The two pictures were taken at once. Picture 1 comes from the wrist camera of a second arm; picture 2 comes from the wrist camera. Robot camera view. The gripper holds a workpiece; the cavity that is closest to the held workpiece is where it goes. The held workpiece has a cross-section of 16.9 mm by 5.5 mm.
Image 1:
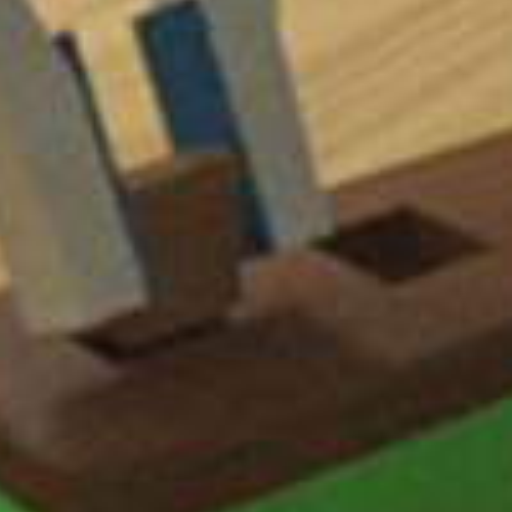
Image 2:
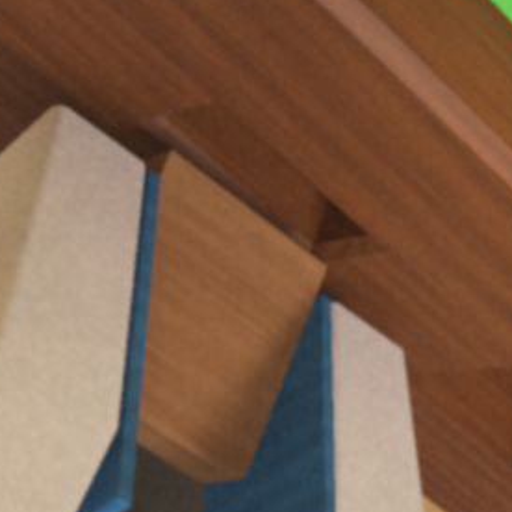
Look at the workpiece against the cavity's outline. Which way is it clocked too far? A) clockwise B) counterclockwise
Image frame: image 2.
B
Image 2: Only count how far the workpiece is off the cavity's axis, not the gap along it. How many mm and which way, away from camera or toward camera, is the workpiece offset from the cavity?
2.3 mm away from the camera.
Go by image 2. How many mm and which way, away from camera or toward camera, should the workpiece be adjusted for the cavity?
2.3 mm toward the camera.
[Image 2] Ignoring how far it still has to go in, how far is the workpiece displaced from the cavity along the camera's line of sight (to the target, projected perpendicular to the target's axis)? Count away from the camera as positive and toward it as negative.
+2.3 mm
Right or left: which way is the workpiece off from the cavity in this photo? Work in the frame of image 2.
It's off to the left.
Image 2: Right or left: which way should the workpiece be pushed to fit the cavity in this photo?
It should be pushed to the right.
